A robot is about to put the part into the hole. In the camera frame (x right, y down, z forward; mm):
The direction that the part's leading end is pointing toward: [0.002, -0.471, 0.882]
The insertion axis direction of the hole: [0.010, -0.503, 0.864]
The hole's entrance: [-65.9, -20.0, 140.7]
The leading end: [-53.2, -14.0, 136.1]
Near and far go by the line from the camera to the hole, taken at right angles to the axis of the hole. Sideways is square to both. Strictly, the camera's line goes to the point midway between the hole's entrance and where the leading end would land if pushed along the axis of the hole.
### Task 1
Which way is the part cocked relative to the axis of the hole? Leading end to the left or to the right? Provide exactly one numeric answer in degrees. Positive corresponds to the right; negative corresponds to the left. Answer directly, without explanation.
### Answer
+1
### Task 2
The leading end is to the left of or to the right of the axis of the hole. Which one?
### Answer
right
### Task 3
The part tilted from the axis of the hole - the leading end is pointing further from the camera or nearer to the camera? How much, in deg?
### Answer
2° further
